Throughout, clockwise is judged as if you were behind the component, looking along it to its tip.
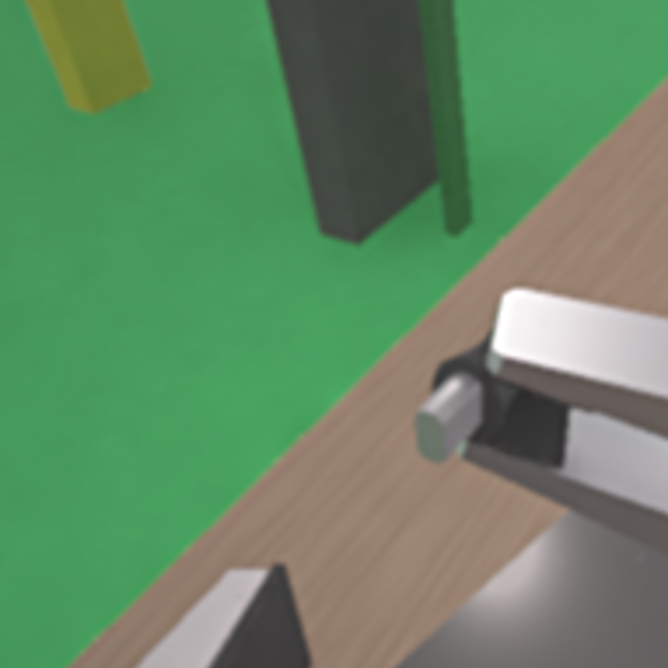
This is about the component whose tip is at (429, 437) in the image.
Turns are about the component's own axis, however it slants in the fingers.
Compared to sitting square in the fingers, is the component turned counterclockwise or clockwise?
Clockwise
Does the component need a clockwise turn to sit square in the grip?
No
